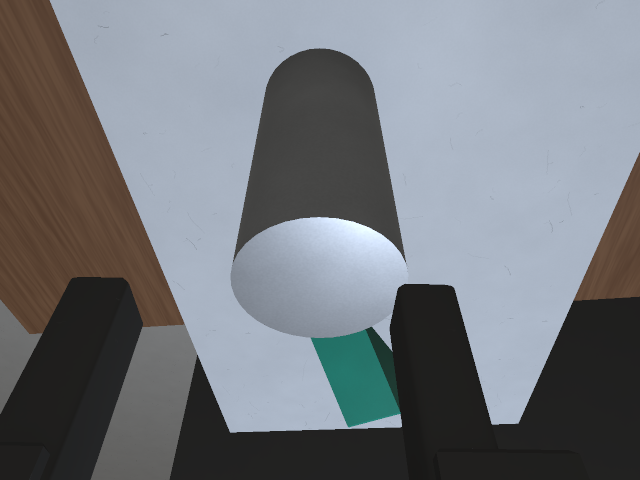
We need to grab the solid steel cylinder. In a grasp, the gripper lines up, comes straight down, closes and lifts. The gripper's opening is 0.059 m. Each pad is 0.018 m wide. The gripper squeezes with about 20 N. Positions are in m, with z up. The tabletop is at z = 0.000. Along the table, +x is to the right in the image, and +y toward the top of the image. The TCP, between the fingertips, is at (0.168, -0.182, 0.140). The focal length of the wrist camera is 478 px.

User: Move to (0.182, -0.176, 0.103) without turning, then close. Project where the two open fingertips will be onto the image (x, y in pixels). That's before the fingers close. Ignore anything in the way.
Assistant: (222, 180) and (432, 185)

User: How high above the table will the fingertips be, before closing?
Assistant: 0.103 m

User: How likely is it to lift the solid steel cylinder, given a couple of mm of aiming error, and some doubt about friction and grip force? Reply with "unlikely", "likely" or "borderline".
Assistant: unlikely
